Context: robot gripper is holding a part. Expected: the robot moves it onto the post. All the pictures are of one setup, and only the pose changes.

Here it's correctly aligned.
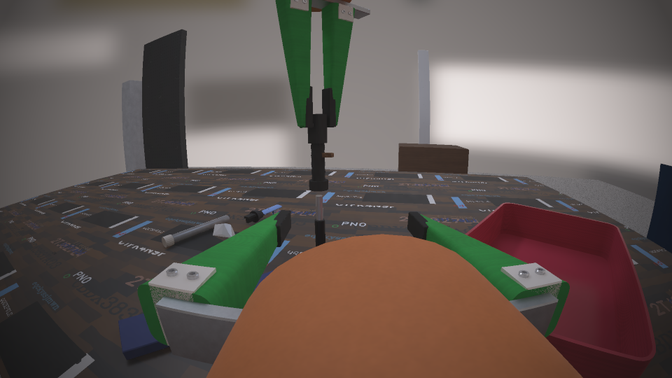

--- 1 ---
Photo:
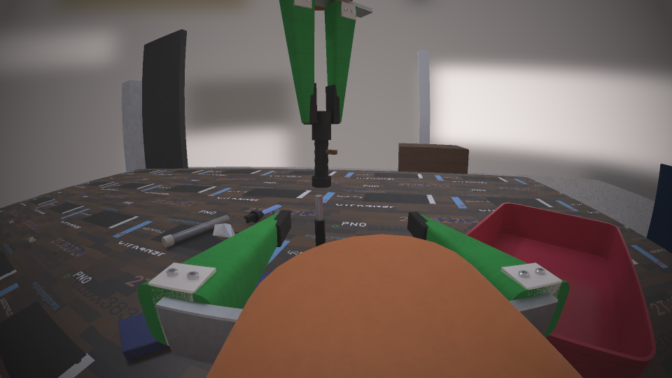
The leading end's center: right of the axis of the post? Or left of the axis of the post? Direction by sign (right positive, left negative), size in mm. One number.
2.6

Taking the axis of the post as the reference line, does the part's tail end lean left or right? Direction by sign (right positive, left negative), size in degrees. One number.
1

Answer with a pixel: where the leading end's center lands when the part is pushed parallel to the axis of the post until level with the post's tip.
(321, 195)

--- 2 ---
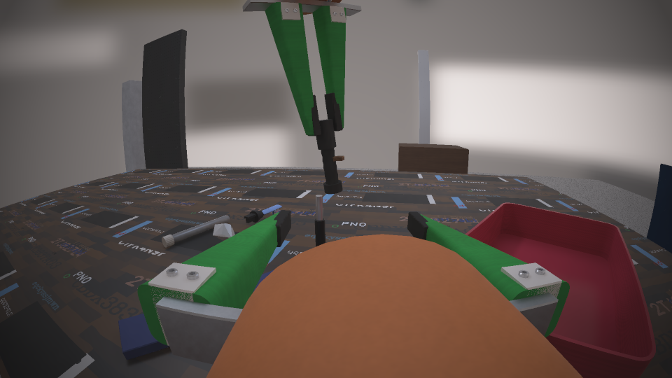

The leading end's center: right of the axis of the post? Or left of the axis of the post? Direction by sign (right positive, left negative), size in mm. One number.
14.3

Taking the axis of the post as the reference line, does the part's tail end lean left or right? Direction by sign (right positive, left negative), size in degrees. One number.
-7

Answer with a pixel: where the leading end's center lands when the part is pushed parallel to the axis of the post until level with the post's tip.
(333, 192)

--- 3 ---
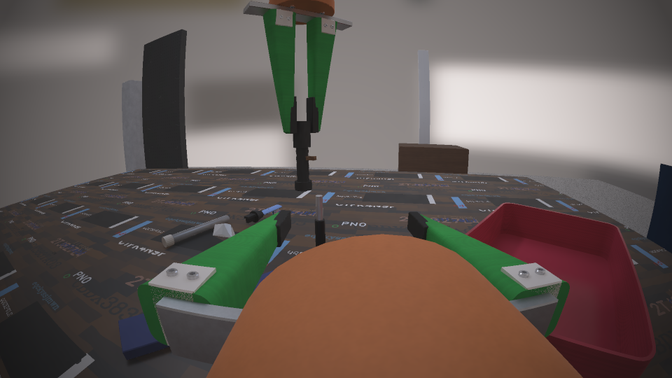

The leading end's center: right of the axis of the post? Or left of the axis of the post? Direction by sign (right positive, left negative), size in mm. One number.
-15.0

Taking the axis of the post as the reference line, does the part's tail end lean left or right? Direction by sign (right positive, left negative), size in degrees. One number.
0

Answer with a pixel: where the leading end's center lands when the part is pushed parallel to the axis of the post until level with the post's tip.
(303, 190)
